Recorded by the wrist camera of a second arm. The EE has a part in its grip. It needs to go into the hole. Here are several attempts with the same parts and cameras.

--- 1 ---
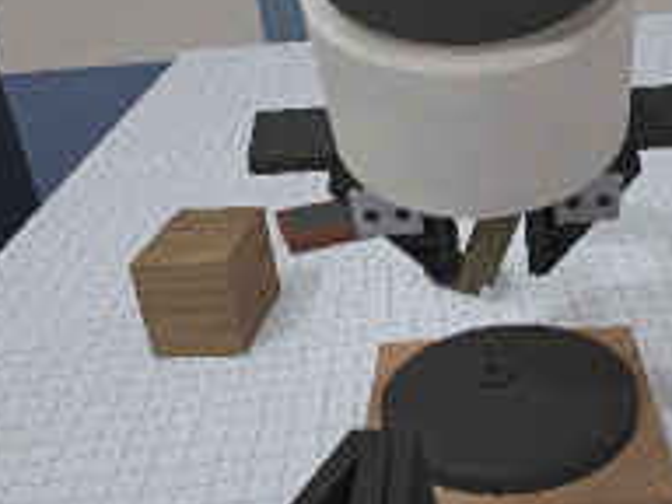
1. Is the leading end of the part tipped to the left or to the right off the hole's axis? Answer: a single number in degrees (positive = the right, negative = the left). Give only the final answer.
-25.7

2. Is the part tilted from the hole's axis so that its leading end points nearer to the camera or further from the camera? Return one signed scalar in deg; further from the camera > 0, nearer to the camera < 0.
-12.2

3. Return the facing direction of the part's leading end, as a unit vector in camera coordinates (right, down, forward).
[-0.37, 0.91, 0.20]

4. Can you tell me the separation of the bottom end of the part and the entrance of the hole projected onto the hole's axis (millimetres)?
27

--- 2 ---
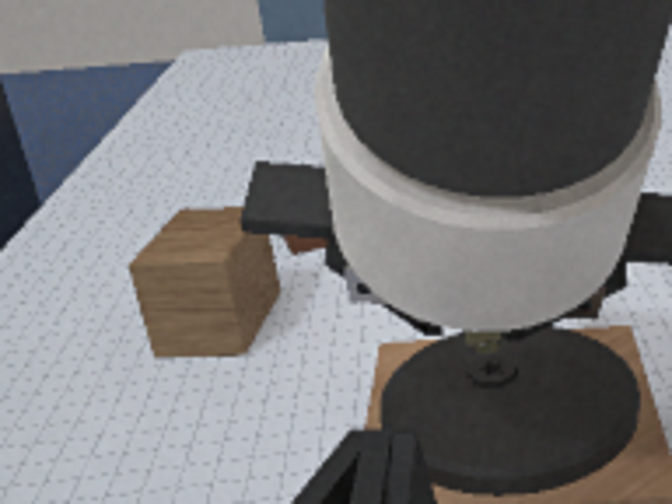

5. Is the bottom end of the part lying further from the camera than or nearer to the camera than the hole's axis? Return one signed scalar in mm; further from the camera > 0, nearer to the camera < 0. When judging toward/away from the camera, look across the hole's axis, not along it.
-5

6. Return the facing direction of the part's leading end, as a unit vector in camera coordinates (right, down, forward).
[0.22, 0.93, 0.30]

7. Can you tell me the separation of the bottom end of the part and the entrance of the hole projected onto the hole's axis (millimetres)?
10

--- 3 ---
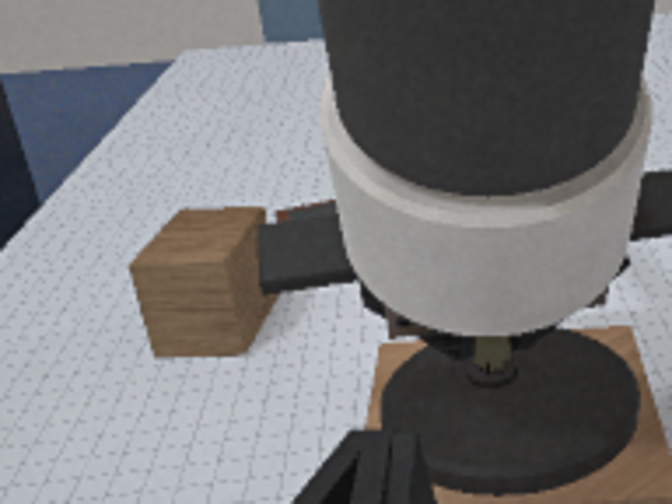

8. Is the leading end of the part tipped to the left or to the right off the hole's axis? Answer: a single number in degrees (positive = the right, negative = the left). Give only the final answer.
0.0

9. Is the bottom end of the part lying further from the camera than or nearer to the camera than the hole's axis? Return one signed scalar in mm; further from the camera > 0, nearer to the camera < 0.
-1

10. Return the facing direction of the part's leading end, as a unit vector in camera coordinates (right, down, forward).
[0.05, 0.89, 0.45]

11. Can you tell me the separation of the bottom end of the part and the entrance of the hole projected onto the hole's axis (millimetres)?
2

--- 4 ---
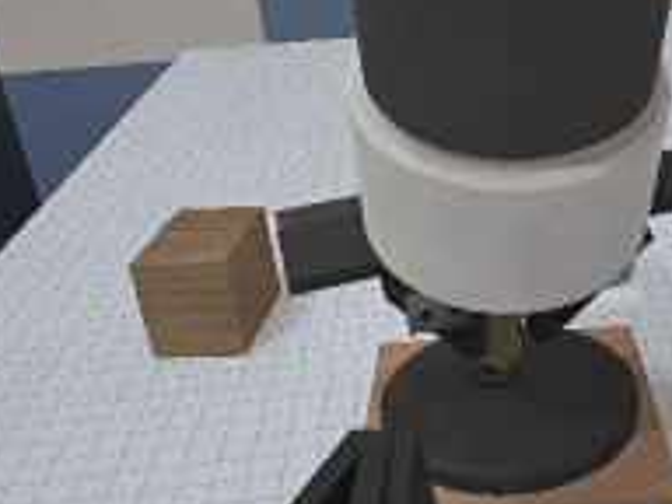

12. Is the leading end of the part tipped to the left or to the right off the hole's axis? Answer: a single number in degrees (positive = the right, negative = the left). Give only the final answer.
-7.3

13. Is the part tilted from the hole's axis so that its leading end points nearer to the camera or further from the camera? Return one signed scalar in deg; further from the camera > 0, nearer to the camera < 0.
-2.4

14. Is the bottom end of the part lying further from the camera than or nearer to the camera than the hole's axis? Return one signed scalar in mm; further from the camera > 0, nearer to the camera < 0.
-2

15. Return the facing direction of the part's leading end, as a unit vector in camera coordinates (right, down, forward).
[-0.07, 0.91, 0.41]

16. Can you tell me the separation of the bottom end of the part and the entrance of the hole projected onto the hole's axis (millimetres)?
2

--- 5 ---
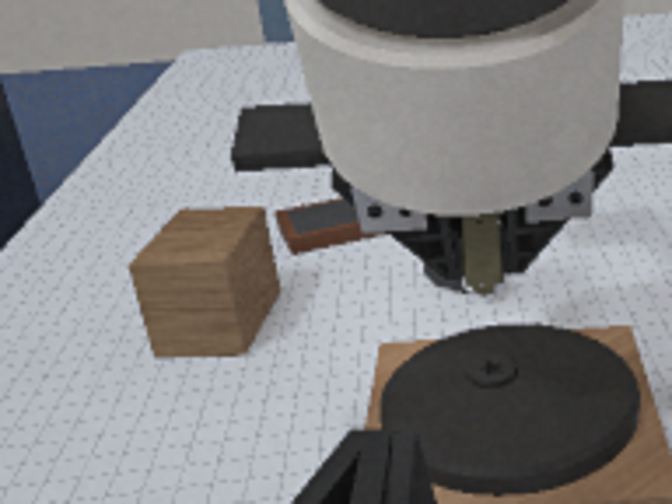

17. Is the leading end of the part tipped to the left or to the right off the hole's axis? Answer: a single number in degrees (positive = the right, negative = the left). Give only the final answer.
0.0

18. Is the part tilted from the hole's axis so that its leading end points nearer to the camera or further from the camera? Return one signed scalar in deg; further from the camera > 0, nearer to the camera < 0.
0.0

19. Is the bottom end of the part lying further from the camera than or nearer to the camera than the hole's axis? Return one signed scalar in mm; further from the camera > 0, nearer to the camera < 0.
0

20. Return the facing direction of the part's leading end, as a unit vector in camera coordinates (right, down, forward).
[0.05, 0.89, 0.45]

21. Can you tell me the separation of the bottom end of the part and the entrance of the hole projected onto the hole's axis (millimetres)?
27

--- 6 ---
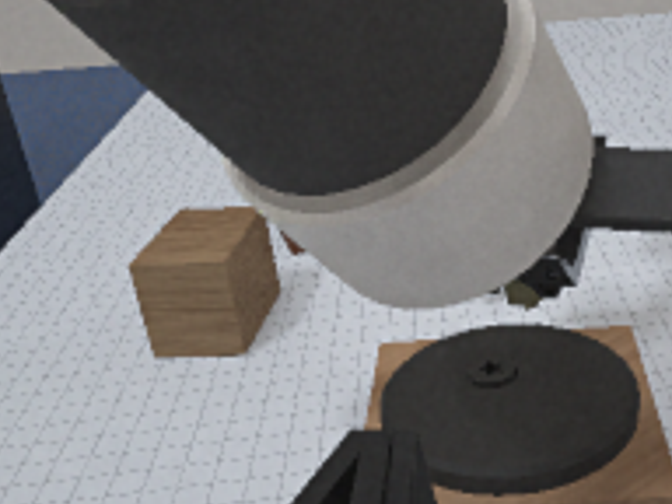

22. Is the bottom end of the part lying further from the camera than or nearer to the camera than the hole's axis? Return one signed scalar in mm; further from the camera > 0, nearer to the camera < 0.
1

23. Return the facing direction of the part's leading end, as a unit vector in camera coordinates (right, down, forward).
[0.23, 0.75, 0.62]

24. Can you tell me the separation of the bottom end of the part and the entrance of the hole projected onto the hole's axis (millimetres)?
22

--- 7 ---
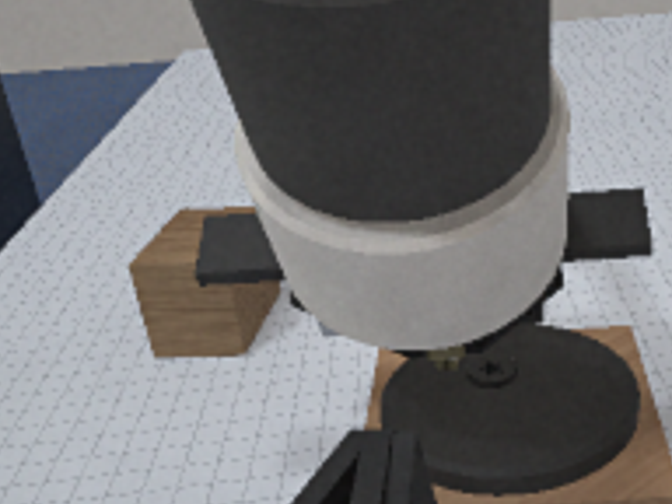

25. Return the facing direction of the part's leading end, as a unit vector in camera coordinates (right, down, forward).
[0.09, 0.94, 0.32]

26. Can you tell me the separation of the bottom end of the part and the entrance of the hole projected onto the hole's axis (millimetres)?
2

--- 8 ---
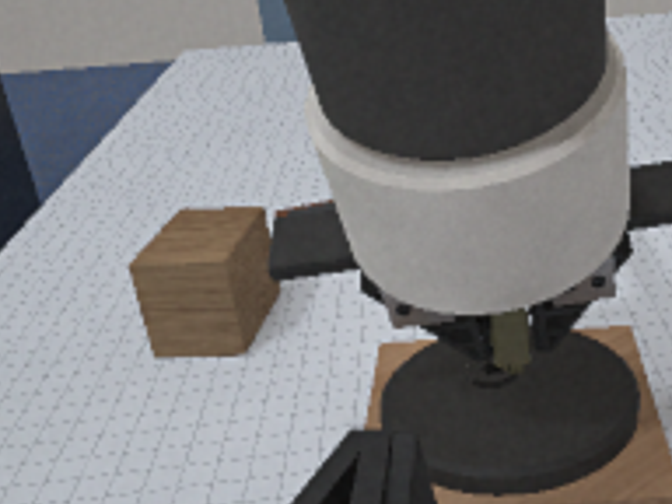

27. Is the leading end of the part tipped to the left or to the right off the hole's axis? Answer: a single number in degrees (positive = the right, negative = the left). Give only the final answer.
0.8

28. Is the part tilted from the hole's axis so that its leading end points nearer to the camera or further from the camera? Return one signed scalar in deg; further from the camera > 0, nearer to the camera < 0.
2.7

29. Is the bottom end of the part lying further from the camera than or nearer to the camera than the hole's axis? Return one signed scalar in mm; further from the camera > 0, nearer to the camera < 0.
-2

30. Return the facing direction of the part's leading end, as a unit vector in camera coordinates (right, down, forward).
[0.06, 0.87, 0.49]

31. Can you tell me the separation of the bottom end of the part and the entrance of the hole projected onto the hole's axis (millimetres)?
0
